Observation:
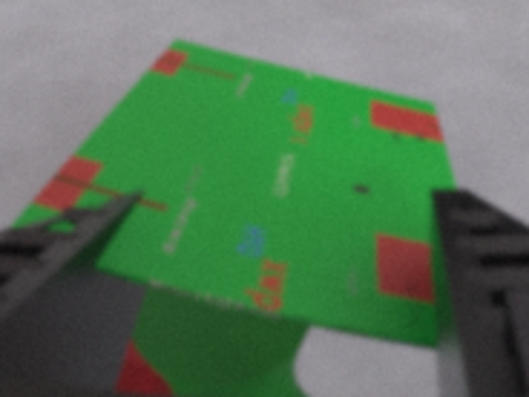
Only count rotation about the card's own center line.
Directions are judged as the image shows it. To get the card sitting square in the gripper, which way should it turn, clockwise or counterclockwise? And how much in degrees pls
16 deg counterclockwise

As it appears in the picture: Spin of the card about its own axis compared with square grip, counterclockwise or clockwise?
Clockwise

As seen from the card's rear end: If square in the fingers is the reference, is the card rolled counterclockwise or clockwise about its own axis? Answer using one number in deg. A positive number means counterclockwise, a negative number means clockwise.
-16

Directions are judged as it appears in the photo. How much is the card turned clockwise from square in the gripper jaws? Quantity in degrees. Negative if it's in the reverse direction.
+16
